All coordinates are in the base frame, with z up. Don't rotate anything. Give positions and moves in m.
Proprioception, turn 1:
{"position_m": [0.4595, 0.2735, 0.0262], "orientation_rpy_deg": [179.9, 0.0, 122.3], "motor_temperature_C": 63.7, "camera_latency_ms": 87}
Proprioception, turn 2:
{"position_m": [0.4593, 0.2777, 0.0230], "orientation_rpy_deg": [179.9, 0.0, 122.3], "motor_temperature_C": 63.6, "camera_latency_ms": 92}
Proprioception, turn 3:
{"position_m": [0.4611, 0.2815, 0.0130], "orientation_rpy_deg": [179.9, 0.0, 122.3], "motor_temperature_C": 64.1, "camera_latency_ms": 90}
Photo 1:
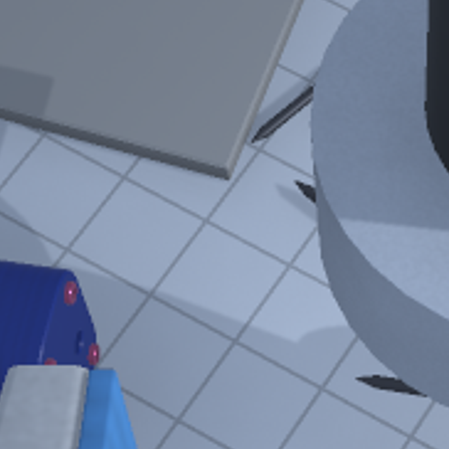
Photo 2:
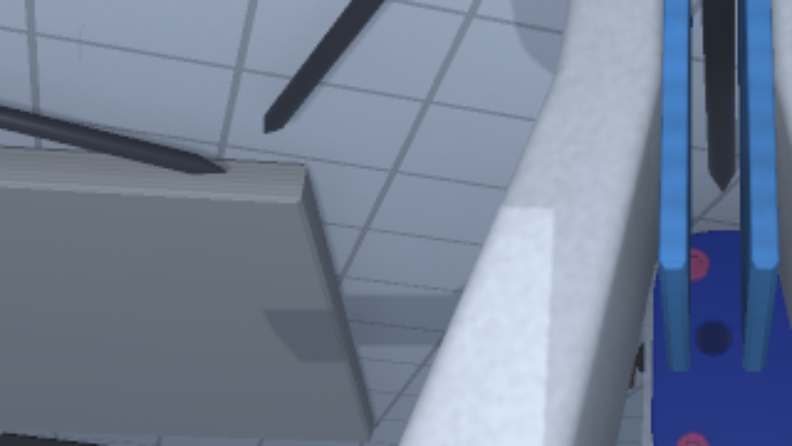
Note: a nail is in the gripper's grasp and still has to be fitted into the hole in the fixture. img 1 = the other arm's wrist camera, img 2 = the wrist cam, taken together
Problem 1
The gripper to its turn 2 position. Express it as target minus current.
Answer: [-0.0018, -0.0038, 0.0100]
